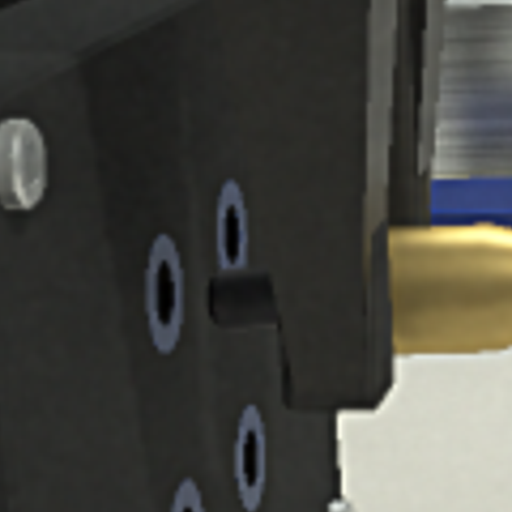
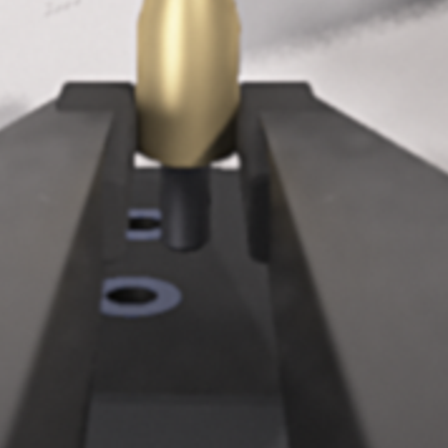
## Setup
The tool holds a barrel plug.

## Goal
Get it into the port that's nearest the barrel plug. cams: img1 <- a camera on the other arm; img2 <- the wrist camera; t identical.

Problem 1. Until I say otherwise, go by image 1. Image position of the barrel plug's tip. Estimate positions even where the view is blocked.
(213, 299)

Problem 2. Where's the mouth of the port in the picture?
(164, 294)

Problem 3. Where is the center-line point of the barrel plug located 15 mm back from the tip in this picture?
(380, 292)

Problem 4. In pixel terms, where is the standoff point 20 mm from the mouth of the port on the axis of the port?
(379, 290)

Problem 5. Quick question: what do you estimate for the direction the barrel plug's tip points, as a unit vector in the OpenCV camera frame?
[-0.95, 0.04, 0.31]

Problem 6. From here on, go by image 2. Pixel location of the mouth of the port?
(131, 296)

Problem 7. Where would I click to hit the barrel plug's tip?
(184, 245)

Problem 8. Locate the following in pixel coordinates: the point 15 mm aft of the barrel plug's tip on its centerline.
(186, 113)

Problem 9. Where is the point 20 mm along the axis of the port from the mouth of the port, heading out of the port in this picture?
(131, 121)

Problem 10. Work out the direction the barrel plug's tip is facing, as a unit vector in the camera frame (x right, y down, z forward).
[-0.02, 0.95, 0.31]

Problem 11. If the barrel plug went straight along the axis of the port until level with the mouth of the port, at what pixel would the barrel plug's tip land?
(183, 299)

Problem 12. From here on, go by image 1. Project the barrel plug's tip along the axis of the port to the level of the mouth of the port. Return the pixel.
(144, 300)

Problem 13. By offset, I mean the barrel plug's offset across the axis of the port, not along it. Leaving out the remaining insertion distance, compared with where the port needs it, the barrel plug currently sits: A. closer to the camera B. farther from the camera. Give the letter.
A

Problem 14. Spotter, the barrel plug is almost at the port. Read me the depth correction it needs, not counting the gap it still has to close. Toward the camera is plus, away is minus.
-6 mm

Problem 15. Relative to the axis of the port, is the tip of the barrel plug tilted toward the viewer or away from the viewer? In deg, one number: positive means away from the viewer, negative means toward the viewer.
1

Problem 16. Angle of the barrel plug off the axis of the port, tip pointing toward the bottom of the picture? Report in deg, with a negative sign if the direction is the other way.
1

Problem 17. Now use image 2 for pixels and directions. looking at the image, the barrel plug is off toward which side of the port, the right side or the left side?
the right side

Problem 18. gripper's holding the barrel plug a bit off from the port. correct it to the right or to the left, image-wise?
to the left
